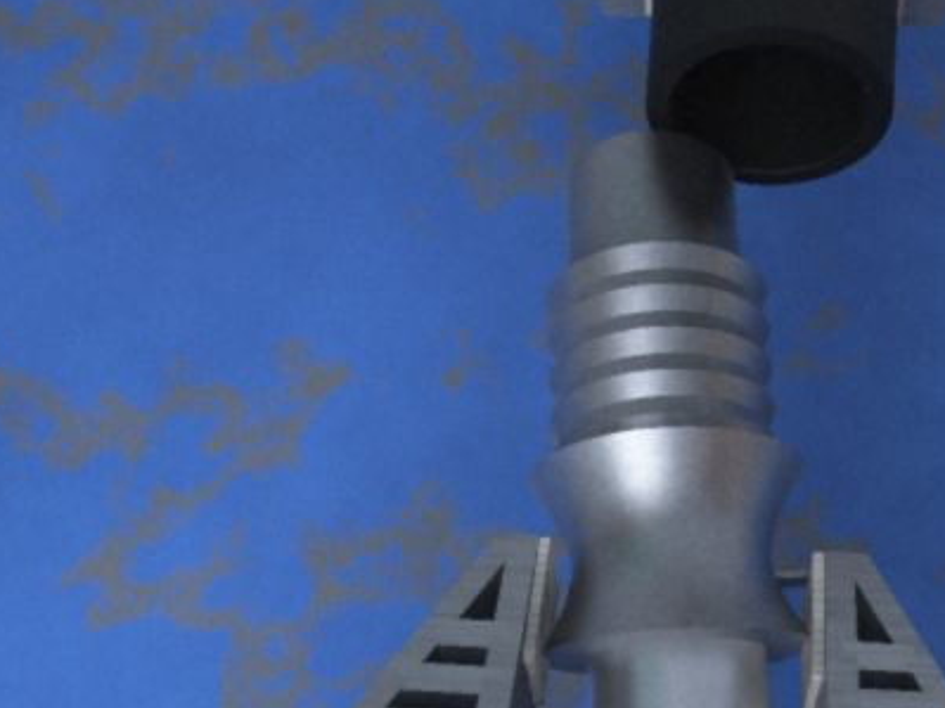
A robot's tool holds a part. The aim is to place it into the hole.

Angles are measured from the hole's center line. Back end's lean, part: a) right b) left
a

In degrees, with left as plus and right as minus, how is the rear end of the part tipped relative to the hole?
-7°

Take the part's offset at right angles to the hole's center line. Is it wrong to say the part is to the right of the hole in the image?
Yes

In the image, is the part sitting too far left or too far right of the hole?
Left

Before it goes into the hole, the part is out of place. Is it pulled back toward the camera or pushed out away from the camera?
Pushed out

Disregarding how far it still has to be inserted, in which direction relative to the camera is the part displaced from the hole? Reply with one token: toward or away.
away

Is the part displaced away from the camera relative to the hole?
Yes
